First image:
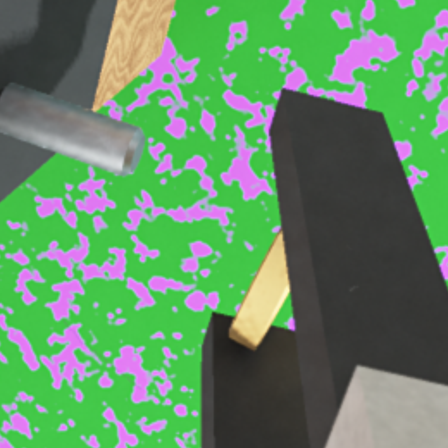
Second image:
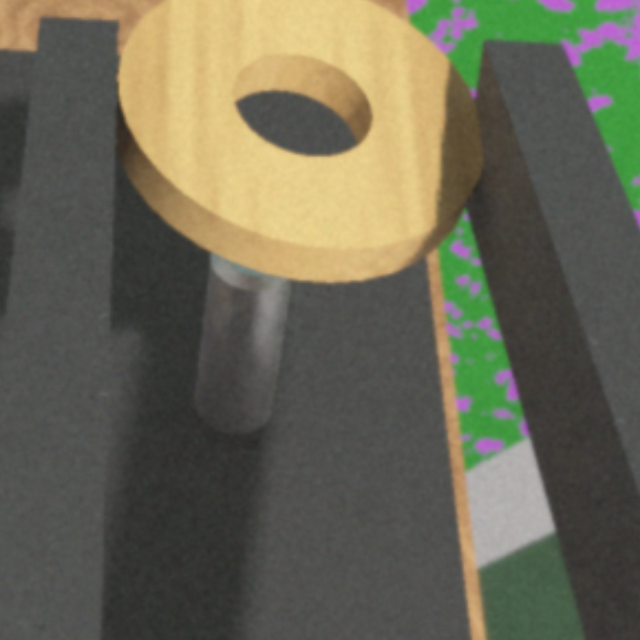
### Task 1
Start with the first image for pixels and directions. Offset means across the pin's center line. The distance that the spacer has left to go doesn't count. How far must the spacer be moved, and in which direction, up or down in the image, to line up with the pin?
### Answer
4.8 mm up
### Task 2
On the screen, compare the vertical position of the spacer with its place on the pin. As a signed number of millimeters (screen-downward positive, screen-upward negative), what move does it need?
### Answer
-4.8 mm
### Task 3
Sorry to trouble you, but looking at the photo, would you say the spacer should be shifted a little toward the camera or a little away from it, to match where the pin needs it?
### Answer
away
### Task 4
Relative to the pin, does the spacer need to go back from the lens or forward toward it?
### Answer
Back from the lens, 9.6 mm.
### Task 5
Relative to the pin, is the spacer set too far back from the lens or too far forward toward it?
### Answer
Too far forward toward the lens, 9.6 mm.
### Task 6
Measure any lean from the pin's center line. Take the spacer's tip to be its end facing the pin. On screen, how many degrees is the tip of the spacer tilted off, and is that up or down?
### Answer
8.3°, up
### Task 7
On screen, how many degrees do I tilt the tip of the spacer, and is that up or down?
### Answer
8.3°, down
